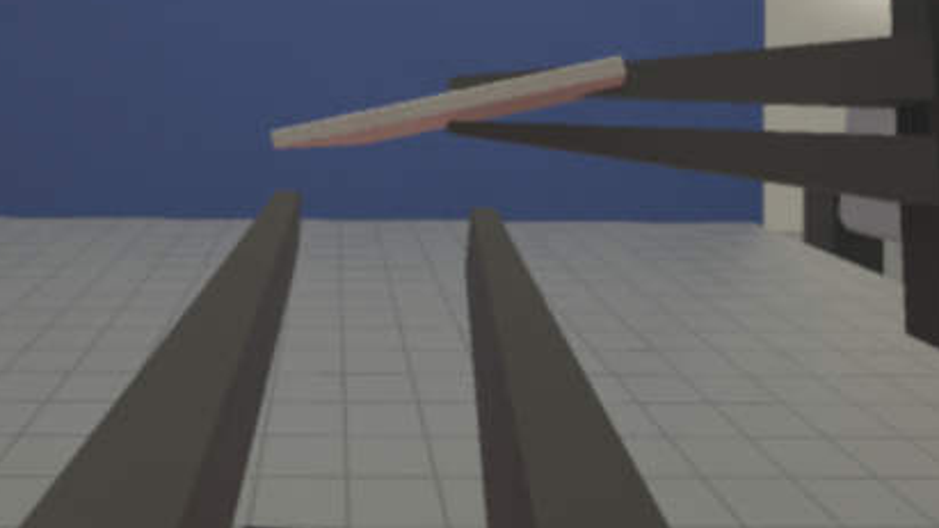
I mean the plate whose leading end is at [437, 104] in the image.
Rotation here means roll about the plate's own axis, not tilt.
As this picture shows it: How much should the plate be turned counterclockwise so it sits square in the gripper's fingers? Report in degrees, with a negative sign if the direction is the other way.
-13
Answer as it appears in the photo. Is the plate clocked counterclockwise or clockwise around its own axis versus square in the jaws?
counterclockwise
